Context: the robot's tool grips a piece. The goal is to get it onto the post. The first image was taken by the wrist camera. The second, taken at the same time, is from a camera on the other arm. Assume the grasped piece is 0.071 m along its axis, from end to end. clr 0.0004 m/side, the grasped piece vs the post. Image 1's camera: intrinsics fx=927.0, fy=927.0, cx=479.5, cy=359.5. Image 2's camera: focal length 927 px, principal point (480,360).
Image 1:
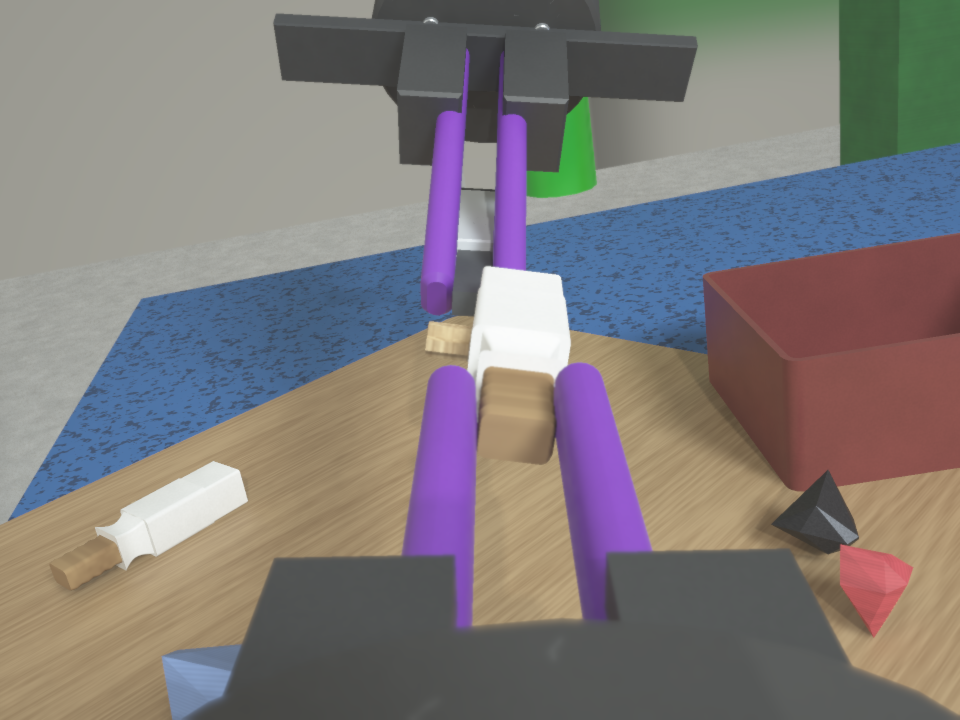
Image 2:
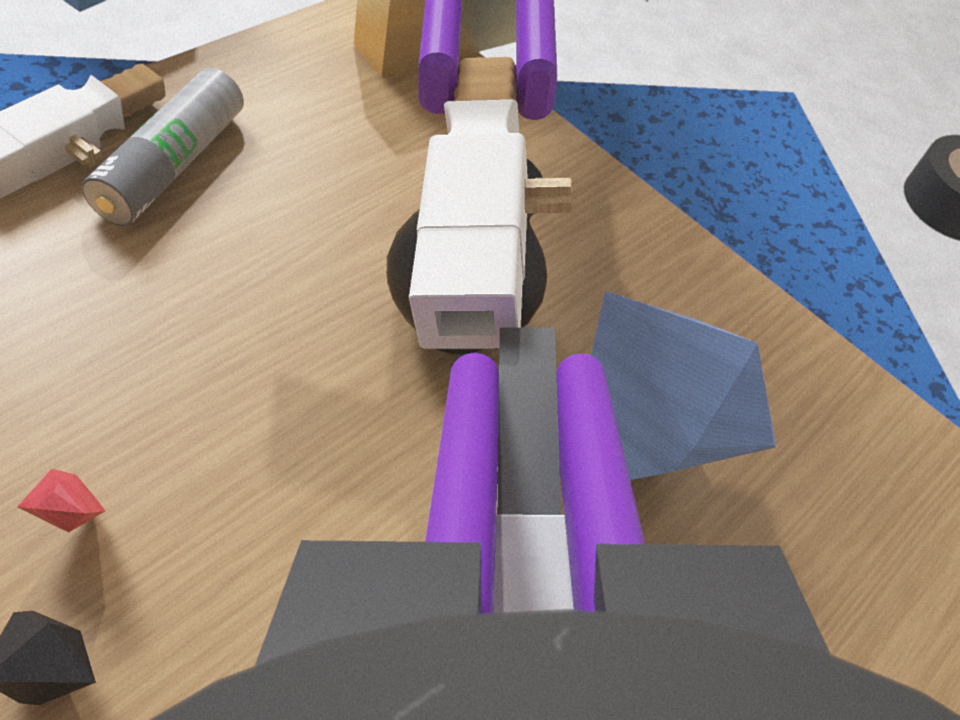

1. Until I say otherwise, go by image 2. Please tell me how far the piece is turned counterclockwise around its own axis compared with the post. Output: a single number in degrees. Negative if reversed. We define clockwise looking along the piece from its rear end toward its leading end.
-3.6
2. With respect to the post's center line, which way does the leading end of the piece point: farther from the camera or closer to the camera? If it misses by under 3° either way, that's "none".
none
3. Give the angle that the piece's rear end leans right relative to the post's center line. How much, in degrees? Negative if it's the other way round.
+2.1
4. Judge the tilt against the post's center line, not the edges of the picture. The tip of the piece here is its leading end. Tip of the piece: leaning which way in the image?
Left
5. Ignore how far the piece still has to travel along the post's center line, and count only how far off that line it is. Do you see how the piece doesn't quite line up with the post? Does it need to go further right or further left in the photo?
It needs to go further right.
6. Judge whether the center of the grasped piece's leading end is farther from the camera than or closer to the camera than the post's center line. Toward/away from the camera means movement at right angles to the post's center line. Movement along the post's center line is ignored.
closer
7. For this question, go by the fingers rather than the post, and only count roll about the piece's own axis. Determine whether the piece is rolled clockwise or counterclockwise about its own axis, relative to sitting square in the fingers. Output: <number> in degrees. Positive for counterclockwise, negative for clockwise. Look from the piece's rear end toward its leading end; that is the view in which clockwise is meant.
-8.1
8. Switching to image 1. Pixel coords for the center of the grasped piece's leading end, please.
(518,300)
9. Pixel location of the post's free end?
(472,304)
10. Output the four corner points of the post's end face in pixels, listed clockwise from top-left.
(452,291), (493,293), (491,317), (451,315)
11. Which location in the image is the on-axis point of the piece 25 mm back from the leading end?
(517,338)
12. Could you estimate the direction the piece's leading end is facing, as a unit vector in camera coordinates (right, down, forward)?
[0.04, -0.37, 0.93]
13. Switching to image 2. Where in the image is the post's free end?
(527,338)
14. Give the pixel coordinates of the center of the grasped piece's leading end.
(465,323)
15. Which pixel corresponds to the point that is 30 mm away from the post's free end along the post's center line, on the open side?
(525,217)
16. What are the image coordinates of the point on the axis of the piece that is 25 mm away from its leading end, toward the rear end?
(474,221)
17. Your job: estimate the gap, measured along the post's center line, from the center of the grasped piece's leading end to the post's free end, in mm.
1.6
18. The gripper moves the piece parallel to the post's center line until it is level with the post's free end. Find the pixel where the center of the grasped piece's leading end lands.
(465,330)
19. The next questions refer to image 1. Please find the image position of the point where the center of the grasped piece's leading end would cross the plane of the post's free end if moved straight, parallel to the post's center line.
(518,298)
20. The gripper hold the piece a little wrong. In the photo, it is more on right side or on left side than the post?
Right side
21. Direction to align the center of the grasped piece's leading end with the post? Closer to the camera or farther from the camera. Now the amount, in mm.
1.3 mm farther
